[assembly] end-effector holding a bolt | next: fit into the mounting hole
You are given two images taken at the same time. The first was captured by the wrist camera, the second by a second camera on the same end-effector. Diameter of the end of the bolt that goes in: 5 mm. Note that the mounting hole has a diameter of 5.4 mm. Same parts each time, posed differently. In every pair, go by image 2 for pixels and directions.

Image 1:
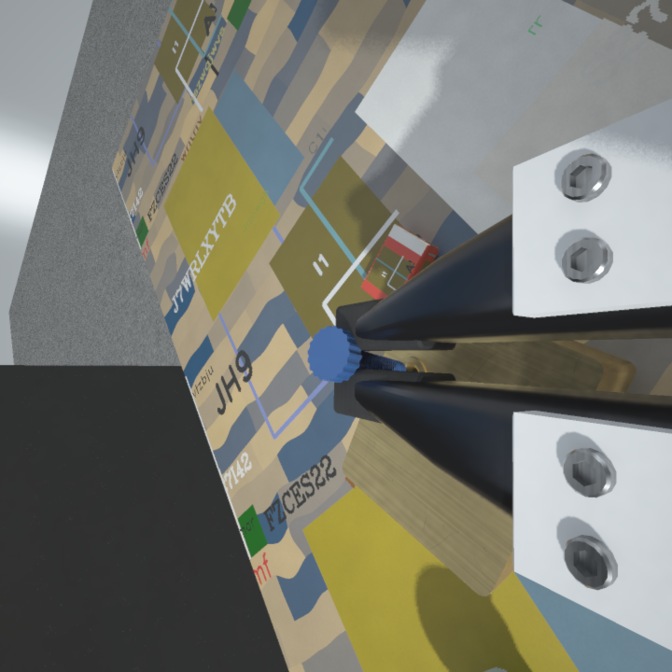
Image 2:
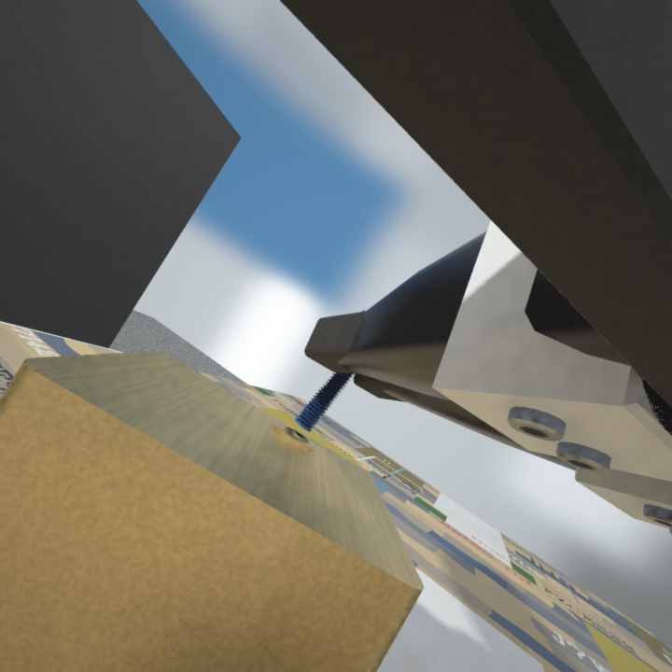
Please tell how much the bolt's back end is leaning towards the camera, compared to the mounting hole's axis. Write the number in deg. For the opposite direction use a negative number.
-1.0
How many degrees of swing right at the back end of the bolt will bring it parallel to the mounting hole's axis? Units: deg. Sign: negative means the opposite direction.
-8.2
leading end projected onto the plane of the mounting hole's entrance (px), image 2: (297, 433)
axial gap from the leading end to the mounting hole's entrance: 2.0 mm

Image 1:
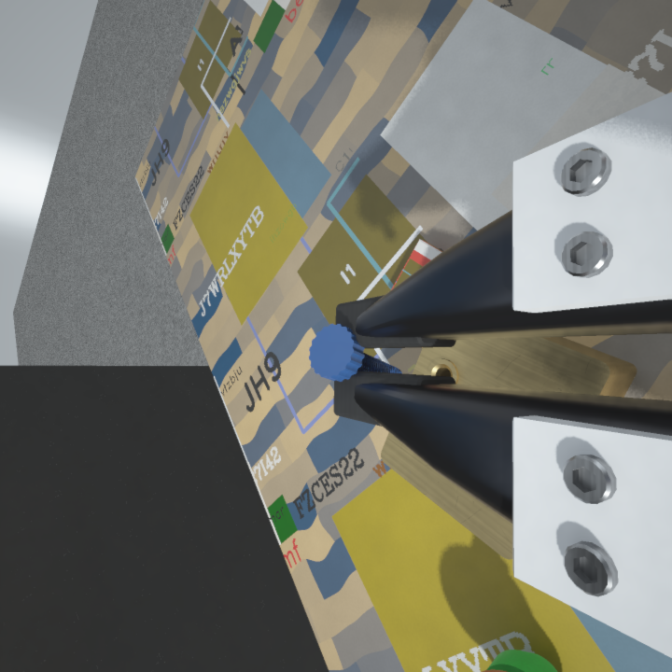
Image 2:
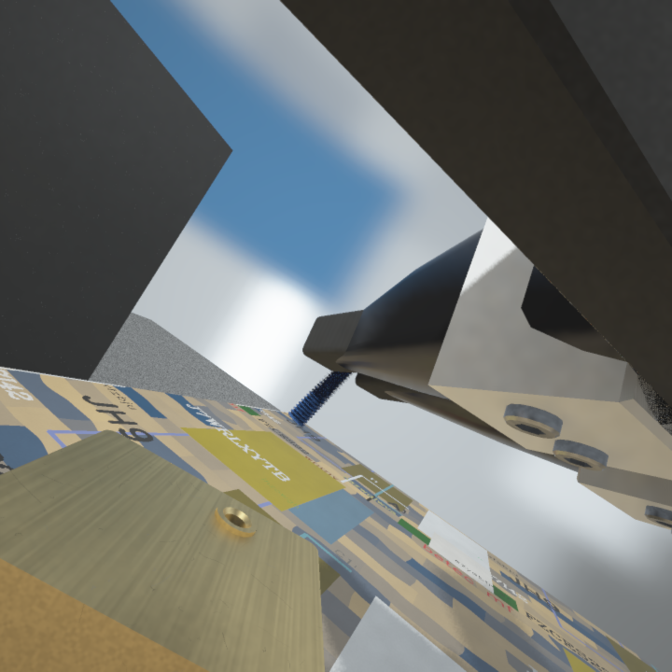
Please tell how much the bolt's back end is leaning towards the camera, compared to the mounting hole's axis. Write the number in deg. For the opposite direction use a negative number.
-0.1
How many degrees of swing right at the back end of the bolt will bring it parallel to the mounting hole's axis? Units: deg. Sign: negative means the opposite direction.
-13.7
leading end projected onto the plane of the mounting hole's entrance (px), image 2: (237, 517)
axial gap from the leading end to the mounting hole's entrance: 25.4 mm
